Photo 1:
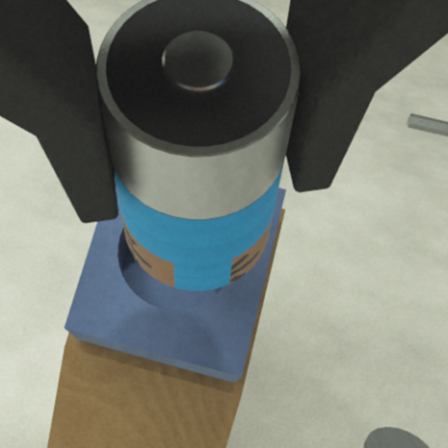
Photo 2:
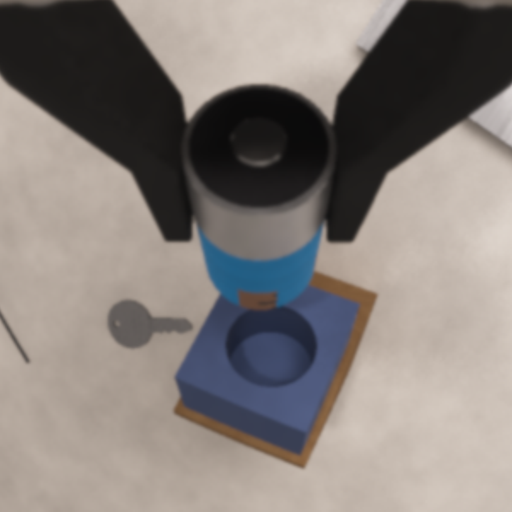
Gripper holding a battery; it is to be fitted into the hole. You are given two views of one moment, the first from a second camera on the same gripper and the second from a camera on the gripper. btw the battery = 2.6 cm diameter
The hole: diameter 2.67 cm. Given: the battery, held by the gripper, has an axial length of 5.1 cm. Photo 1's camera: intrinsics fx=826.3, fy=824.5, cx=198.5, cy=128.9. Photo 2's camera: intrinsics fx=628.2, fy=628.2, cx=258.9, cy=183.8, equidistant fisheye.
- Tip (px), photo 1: (197, 221)
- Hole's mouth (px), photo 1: (176, 250)
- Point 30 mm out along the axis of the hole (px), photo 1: (176, 221)
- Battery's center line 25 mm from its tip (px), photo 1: (197, 156)
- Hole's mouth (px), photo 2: (271, 344)
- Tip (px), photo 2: (260, 257)
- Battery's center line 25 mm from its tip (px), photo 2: (259, 211)
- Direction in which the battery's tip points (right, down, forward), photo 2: [0.01, 0.48, 0.88]
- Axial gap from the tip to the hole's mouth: 42.3 mm
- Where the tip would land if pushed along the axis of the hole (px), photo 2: (260, 333)
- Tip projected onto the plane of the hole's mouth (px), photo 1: (192, 263)

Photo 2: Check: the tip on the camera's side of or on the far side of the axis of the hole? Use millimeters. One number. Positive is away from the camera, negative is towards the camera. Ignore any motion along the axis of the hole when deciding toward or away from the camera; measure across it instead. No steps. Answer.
3.4

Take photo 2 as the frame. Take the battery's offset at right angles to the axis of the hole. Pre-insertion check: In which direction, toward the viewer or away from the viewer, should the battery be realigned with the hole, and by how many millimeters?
Toward the viewer, 3.4 mm

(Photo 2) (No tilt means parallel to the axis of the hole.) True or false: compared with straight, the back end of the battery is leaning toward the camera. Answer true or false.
true

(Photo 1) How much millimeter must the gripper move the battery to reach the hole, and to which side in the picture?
3.8 mm to the left

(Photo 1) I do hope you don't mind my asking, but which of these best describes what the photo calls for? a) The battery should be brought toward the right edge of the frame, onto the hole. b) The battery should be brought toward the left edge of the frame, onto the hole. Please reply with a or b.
b

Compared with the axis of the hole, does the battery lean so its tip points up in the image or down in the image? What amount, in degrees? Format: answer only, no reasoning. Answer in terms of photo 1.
10 degrees down

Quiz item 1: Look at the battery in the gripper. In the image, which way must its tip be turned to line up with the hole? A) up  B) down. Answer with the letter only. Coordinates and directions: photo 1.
A
